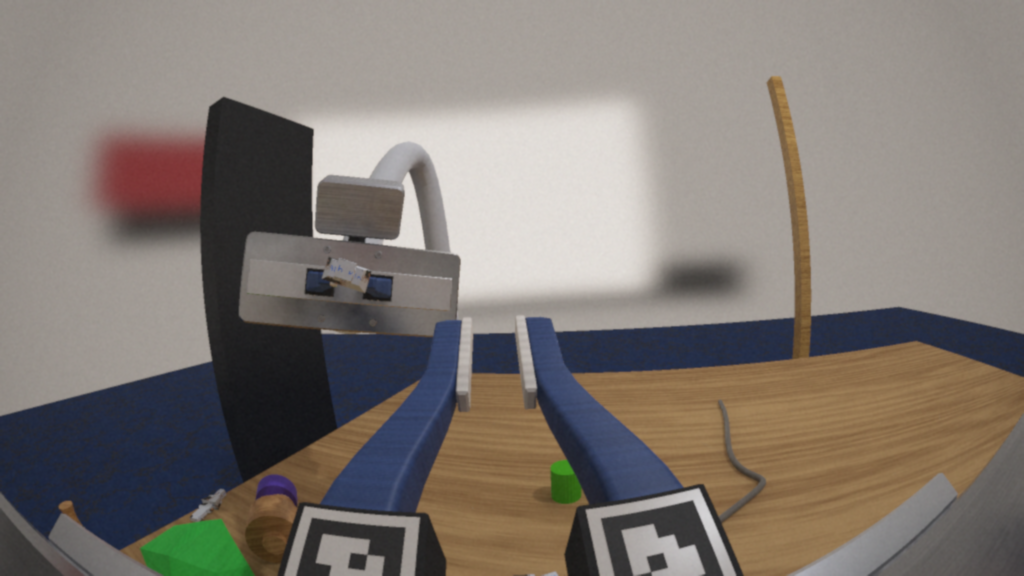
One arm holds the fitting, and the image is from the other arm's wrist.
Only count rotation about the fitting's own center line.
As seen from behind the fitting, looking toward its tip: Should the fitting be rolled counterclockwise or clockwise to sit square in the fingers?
Clockwise
